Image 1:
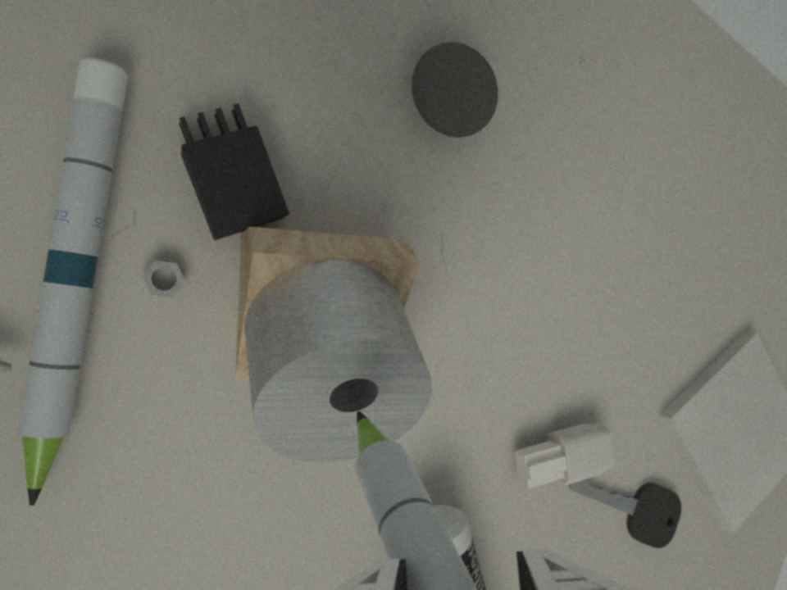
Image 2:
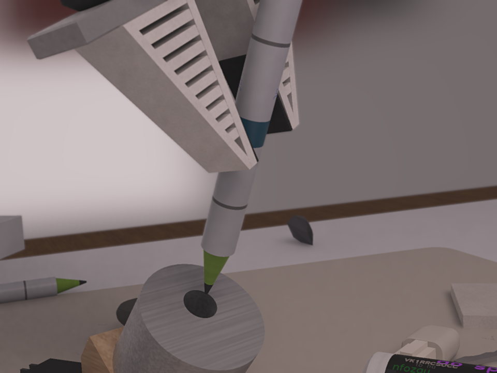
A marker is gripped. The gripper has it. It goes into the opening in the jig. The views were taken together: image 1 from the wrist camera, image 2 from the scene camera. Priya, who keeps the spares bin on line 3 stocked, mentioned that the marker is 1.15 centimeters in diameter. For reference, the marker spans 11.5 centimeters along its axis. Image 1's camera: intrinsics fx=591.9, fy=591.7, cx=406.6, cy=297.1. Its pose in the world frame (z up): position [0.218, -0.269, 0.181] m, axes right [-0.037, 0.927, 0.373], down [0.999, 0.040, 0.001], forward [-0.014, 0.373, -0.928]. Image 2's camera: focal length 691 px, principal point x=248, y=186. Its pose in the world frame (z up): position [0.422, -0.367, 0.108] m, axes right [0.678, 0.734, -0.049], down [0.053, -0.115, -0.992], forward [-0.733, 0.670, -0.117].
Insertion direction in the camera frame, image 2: [-0.39, 0.74, 0.55]
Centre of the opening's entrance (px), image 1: x=354, y=395
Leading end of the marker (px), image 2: x=206, y=293
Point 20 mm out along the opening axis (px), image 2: x=222, y=264
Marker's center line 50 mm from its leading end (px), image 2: x=240, y=159
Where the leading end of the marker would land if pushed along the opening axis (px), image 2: x=200, y=303
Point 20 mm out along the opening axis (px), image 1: x=372, y=463
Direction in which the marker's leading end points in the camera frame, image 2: [-0.23, 0.88, 0.41]
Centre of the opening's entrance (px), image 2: x=200, y=303
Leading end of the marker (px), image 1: x=358, y=413
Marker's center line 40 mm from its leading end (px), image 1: x=415, y=540

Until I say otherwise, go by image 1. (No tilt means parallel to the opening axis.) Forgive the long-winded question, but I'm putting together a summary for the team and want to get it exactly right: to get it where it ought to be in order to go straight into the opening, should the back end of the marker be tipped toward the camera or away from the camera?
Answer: Away

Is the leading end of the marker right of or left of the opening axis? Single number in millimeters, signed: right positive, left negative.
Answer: 0.0
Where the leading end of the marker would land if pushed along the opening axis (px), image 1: x=354, y=395
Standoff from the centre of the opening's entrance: 5.5 mm

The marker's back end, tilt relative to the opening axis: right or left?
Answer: Right

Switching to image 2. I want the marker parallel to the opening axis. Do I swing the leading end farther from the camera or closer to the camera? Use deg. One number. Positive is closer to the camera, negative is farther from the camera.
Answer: -9
